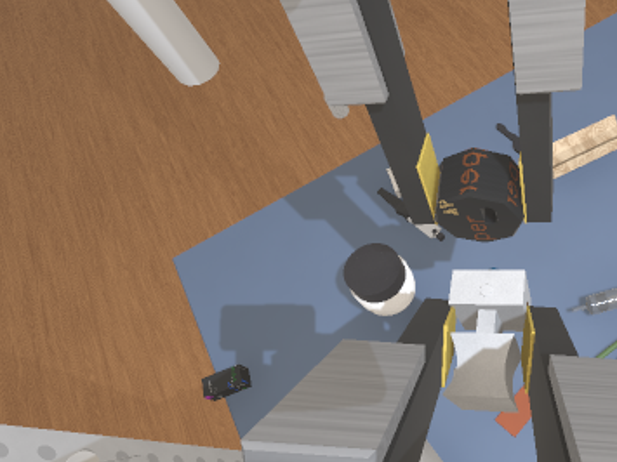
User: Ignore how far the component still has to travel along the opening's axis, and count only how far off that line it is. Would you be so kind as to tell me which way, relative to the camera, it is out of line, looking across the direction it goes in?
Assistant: Toward the camera

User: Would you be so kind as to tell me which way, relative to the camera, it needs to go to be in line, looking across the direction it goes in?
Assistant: Away from the camera

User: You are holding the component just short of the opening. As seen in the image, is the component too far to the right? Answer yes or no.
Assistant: Yes

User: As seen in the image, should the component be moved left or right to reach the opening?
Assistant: Left

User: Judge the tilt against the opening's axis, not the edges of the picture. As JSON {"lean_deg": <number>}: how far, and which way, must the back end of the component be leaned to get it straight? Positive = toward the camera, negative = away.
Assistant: {"lean_deg": -3.4}

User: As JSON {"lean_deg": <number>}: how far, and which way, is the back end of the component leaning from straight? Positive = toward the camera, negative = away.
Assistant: {"lean_deg": 3.4}
